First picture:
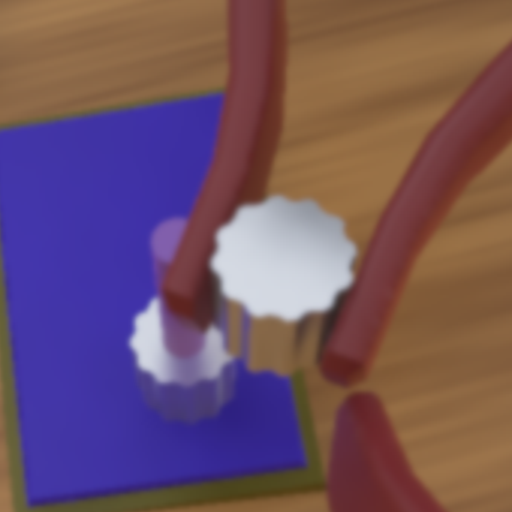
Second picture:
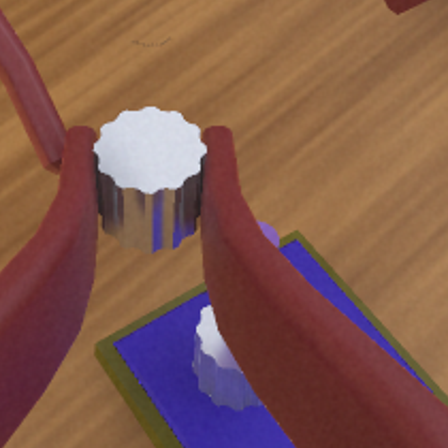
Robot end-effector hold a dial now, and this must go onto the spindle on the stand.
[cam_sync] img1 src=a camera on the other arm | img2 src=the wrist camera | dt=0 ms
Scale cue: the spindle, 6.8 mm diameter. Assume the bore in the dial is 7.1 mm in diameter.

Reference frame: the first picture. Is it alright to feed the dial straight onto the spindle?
Not yet. Shift the dial 12.6 mm to the left and 11.2 mm away from the viewer. Then slide it straight on.
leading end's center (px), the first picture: (278, 317)
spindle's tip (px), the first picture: (177, 240)
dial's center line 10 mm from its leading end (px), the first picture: (281, 277)
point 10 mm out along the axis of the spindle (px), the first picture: (174, 197)
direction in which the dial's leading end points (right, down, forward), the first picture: [0.12, 0.38, 0.92]
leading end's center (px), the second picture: (149, 210)
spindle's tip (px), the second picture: (256, 239)
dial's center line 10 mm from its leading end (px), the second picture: (149, 169)
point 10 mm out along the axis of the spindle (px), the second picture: (263, 199)
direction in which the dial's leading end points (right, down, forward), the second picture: [0.00, 0.64, 0.77]
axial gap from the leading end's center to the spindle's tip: 0.1 mm
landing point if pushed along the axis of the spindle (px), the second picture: (149, 210)
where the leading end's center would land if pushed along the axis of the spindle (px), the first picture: (278, 318)
